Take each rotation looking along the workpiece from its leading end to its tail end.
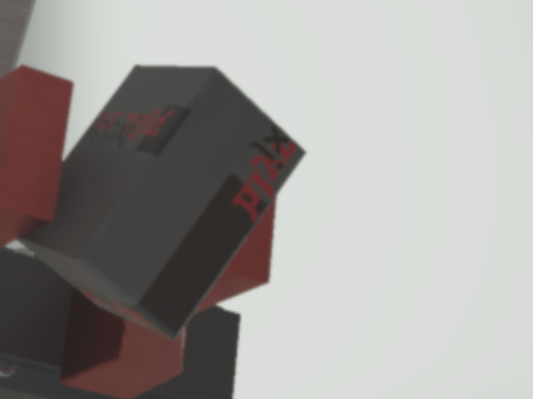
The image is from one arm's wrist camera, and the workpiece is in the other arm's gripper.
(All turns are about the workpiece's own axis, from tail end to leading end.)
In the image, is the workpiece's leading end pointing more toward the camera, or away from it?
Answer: toward

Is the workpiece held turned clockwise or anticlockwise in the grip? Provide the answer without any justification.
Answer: clockwise

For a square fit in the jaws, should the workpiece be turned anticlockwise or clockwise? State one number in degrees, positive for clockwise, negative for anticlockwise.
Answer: -21.8
